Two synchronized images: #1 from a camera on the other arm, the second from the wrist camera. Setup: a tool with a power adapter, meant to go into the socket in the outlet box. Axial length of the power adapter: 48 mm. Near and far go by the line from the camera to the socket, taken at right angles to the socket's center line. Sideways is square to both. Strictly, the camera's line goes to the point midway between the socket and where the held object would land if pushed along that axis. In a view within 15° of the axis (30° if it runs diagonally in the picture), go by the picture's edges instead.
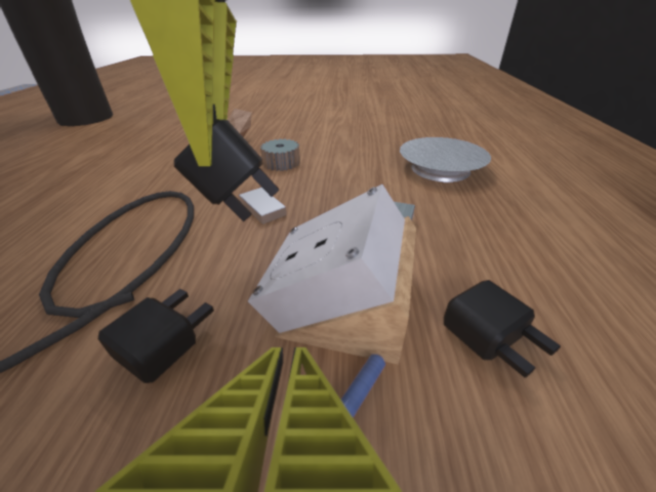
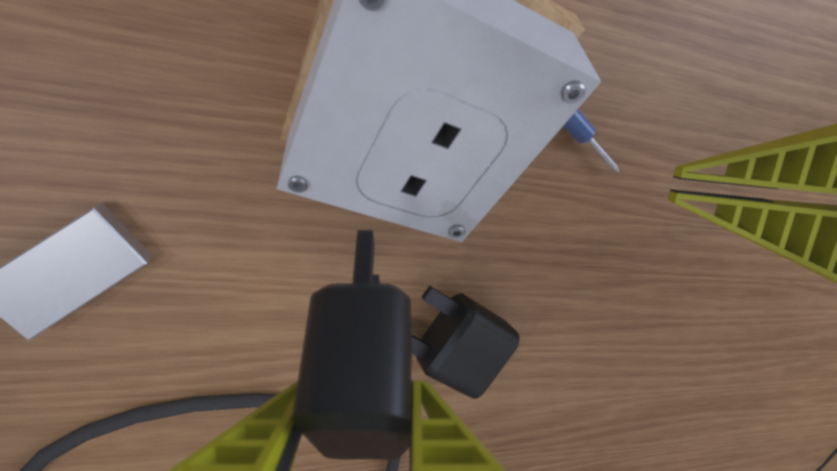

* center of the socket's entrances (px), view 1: (305, 250)
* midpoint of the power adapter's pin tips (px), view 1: (261, 205)
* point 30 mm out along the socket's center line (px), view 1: (271, 209)
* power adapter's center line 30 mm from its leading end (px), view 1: (223, 165)
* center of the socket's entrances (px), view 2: (429, 162)
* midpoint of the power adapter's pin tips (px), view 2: (370, 259)
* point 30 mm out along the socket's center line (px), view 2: (436, 236)
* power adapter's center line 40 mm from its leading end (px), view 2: (359, 408)
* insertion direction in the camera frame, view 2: [-0.05, -0.77, 0.64]
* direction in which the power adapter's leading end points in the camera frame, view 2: [0.00, -0.82, 0.57]
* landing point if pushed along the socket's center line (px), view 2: (371, 181)
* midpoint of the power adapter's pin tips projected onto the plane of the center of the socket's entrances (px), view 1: (294, 245)
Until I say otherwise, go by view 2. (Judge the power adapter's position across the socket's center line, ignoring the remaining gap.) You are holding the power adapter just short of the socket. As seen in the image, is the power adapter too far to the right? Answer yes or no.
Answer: No
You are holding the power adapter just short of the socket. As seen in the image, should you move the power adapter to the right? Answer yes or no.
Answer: Yes
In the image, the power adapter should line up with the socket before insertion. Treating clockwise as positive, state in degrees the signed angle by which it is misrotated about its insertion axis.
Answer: -26°
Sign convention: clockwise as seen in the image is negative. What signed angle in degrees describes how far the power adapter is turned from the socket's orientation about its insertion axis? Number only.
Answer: 26
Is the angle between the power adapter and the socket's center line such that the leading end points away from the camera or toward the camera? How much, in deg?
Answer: toward, 5°
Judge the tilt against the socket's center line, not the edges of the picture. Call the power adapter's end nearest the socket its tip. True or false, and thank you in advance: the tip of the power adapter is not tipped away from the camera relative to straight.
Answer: True
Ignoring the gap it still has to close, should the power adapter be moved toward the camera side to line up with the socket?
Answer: Yes
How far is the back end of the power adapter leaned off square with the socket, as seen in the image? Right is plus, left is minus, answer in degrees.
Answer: -3°
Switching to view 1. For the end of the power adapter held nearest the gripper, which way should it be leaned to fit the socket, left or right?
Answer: right
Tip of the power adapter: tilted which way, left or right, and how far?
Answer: 4° to the right
